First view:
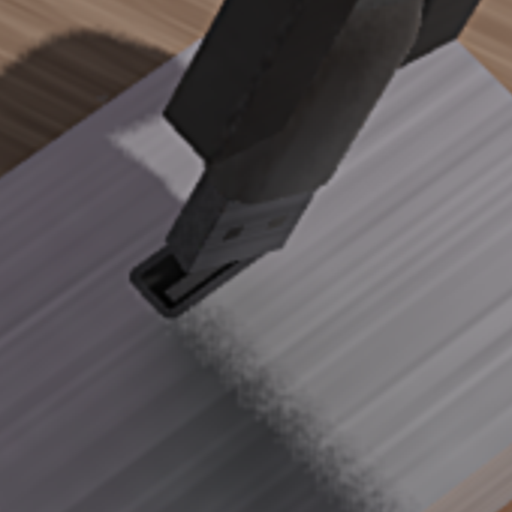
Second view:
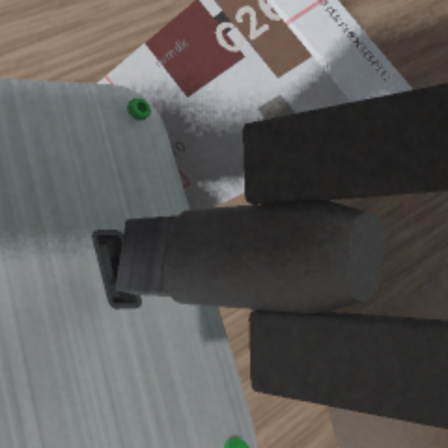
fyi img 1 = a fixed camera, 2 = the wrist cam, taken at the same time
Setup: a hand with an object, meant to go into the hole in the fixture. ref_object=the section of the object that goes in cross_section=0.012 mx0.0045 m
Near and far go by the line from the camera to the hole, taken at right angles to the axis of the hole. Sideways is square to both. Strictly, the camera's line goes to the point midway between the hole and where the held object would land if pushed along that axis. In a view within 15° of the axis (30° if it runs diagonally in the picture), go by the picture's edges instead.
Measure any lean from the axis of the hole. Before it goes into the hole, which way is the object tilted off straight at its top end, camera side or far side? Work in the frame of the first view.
Far side
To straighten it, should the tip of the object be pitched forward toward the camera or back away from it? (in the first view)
The tip should be pitched back away from the camera.
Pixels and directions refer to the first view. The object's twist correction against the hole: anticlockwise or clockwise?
The twist correction is anticlockwise.
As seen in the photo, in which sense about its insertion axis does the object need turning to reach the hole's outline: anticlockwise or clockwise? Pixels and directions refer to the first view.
anticlockwise
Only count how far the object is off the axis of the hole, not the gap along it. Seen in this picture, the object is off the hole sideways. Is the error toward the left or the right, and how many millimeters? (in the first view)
Toward the right, 1.9 mm
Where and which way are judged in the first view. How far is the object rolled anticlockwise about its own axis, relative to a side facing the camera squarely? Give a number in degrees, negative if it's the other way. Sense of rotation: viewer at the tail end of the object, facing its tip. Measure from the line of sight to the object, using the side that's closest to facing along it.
-36
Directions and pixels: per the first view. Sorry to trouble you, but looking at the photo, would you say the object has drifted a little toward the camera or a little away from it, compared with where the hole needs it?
toward
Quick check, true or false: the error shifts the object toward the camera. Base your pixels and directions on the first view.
True
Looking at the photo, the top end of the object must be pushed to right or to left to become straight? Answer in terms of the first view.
left
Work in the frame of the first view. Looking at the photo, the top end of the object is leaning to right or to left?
right
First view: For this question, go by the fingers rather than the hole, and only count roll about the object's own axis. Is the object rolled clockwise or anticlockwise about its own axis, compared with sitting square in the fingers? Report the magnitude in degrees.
Clockwise, 12 degrees
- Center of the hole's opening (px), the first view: (200, 260)
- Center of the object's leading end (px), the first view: (223, 245)
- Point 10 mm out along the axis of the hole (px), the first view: (210, 213)
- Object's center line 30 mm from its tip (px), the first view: (336, 51)
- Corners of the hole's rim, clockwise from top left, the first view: (137, 276), (231, 209), (263, 243), (169, 311)
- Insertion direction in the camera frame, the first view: [-0.01, 0.51, 0.86]
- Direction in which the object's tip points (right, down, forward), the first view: [-0.28, 0.64, 0.71]
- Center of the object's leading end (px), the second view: (130, 257)
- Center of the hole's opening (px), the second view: (116, 268)
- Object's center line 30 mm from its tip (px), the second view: (290, 256)
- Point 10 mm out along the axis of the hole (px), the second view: (155, 249)
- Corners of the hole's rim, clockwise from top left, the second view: (96, 235), (119, 235), (137, 302), (113, 303)
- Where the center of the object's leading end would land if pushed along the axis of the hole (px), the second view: (105, 269)
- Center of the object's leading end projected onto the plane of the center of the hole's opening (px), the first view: (216, 276)
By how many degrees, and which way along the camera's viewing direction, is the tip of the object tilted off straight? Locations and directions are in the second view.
8° away from the camera
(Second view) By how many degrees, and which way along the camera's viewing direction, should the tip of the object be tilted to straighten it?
8° toward the camera
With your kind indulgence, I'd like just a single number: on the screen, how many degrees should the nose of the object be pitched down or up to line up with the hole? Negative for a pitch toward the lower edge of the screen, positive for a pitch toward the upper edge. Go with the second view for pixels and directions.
-17°
